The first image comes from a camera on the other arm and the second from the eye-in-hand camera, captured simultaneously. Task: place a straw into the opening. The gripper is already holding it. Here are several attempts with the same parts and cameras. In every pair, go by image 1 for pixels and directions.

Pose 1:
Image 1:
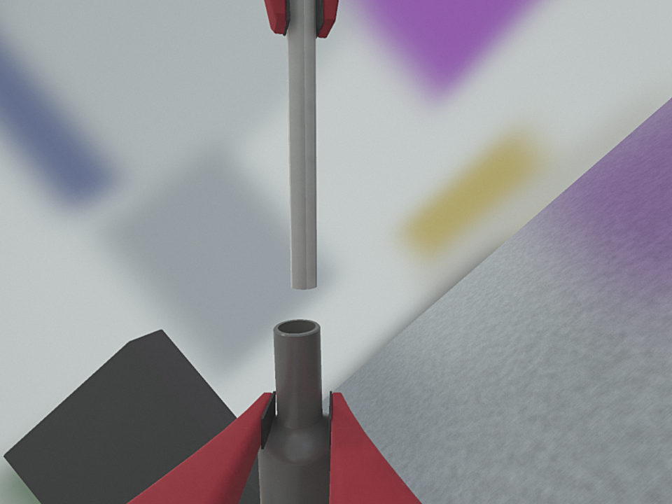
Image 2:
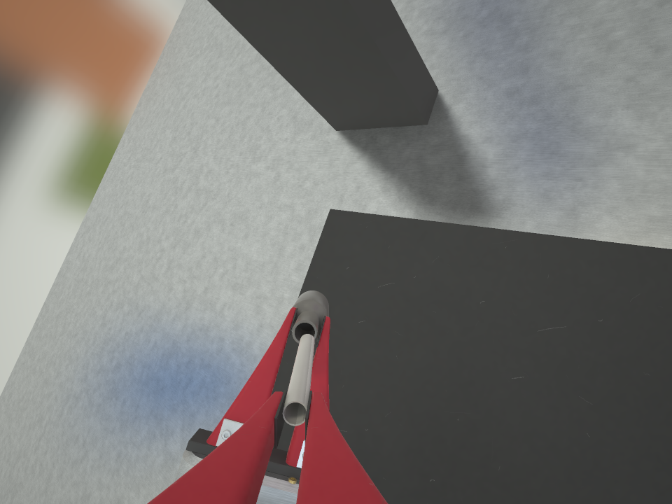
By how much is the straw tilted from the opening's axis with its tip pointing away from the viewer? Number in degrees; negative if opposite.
1
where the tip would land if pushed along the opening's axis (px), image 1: (305, 327)
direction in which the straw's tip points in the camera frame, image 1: [0.00, 0.99, 0.16]
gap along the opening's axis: 13.6 mm

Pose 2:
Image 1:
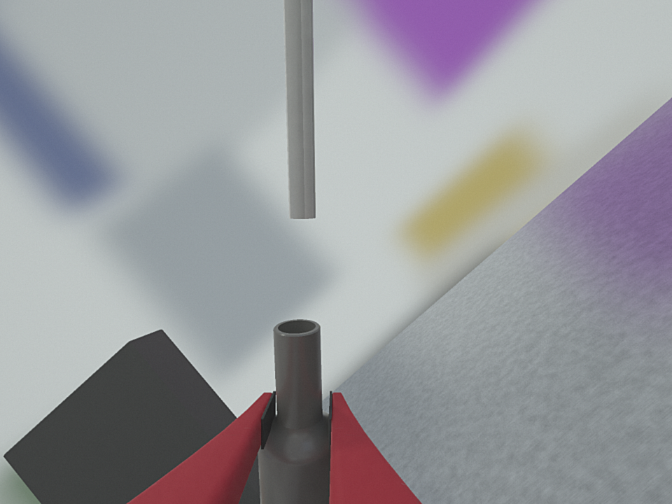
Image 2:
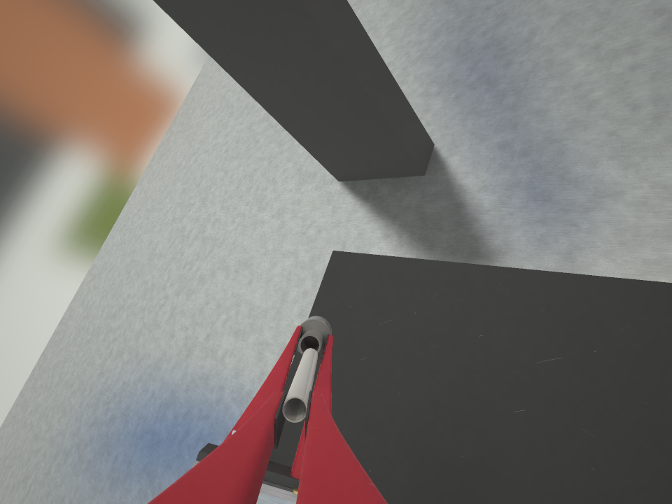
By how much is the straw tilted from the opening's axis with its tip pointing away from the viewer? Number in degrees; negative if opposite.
3
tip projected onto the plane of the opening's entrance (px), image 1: (305, 326)
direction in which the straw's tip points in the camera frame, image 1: [0.00, 0.98, 0.19]
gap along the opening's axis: 35.2 mm

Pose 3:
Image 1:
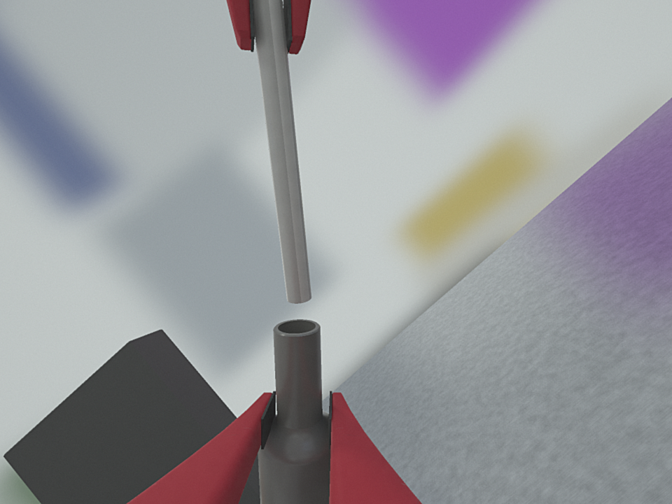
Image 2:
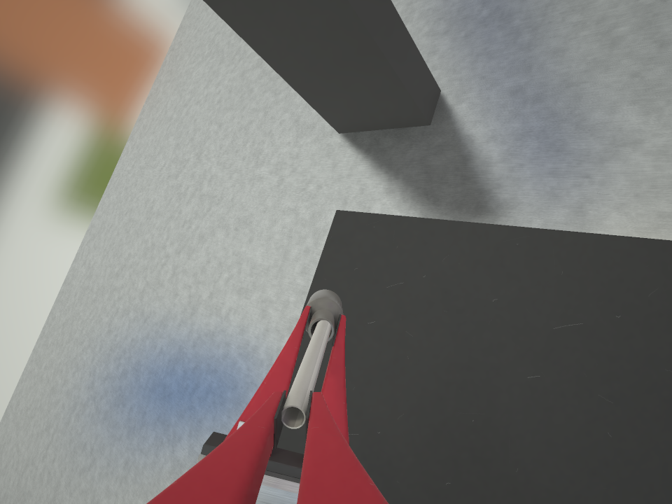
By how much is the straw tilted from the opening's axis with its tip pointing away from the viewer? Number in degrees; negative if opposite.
9
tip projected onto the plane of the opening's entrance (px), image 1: (300, 322)
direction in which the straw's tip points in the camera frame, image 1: [0.07, 0.95, 0.30]
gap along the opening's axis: 8.3 mm

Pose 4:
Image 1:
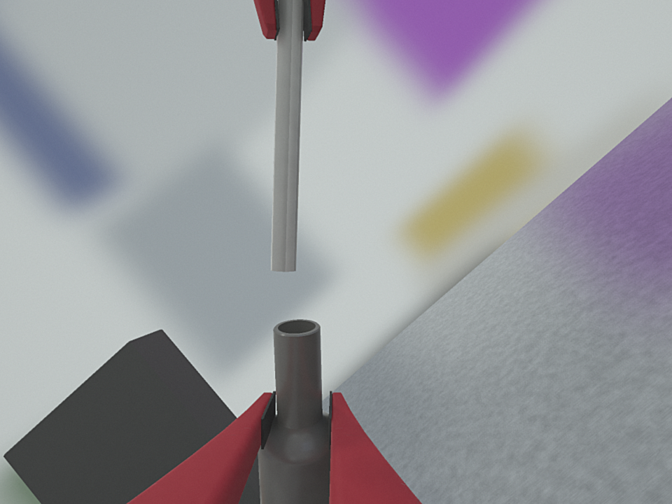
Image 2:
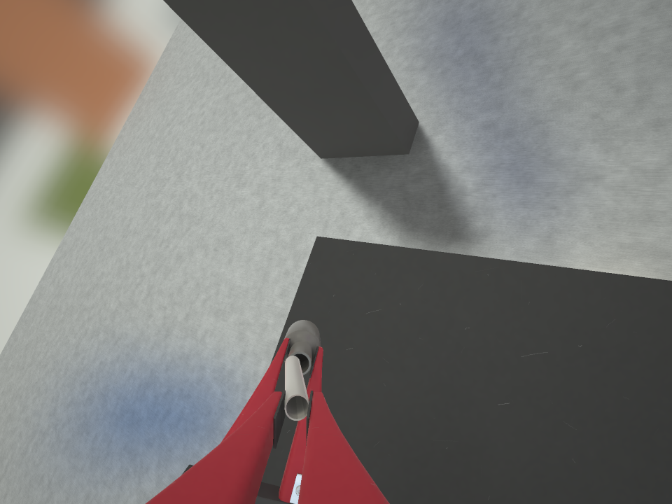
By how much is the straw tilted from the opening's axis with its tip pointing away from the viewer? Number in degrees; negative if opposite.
-5
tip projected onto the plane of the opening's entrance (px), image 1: (285, 322)
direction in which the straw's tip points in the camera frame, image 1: [-0.03, 1.00, 0.05]
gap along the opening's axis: 17.9 mm
